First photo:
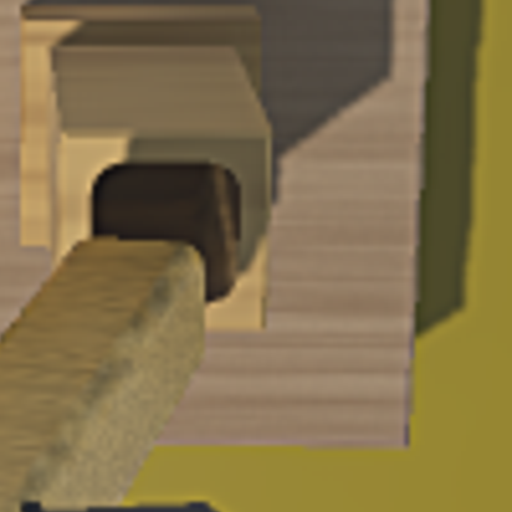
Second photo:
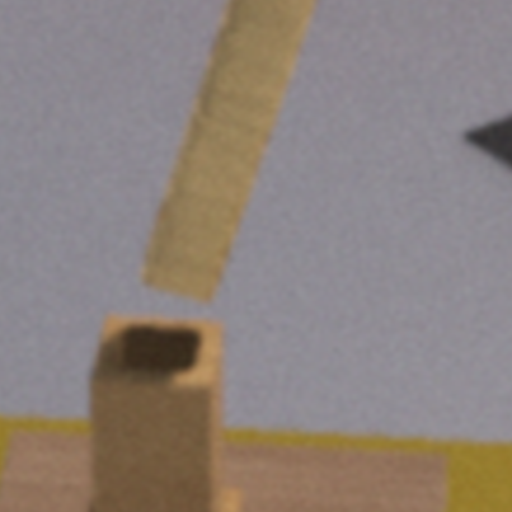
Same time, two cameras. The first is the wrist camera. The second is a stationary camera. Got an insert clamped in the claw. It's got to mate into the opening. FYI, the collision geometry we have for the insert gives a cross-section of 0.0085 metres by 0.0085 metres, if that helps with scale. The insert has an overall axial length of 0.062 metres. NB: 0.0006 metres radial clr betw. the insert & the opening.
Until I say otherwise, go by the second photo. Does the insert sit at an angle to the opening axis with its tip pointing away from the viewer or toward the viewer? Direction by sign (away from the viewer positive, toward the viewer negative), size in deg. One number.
0
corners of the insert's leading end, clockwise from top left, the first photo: (67, 236), (202, 243), (205, 373), (72, 364)
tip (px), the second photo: (179, 275)
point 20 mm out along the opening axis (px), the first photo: (190, 335)
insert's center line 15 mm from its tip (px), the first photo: (77, 392)
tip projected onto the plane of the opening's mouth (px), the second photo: (179, 339)
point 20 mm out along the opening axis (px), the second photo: (154, 194)

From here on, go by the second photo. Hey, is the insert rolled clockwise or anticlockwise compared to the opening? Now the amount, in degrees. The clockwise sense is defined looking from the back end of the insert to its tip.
2 degrees anticlockwise
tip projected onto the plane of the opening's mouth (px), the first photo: (128, 263)
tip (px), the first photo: (136, 304)

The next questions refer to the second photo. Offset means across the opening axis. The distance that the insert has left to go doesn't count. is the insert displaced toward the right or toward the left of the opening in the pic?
toward the right

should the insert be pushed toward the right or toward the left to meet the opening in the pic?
toward the left
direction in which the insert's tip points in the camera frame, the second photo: [-0.27, 0.79, 0.54]
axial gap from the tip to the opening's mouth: 8.5 mm
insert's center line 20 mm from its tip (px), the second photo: (230, 123)
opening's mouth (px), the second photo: (157, 348)

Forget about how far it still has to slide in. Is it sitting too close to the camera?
No

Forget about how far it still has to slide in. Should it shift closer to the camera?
Yes
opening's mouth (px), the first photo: (164, 233)
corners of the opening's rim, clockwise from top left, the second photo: (120, 323), (204, 327), (195, 374), (109, 370)
